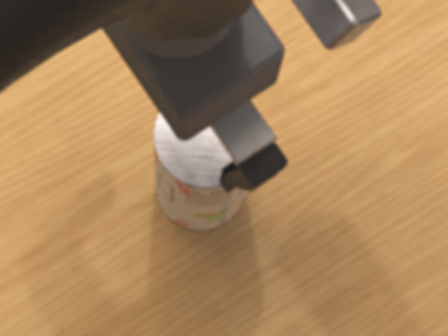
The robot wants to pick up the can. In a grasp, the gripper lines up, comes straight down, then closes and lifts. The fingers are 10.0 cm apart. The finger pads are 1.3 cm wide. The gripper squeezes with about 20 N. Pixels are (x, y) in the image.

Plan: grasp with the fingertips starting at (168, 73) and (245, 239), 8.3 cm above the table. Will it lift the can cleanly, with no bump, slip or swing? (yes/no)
yes
